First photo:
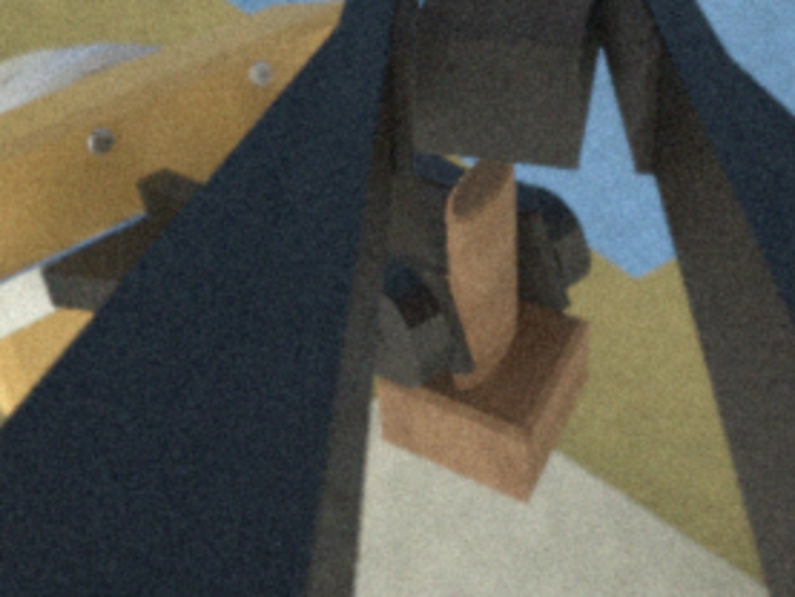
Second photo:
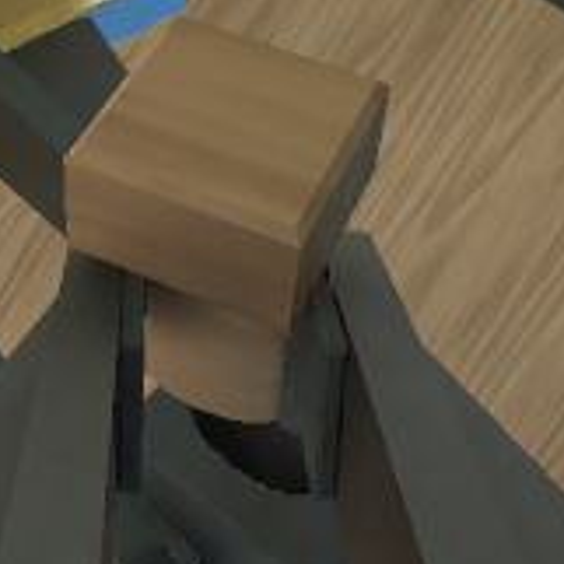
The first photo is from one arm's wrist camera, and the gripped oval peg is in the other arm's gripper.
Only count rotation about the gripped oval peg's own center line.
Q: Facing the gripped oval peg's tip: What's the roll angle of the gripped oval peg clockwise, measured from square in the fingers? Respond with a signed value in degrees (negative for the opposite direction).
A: -25
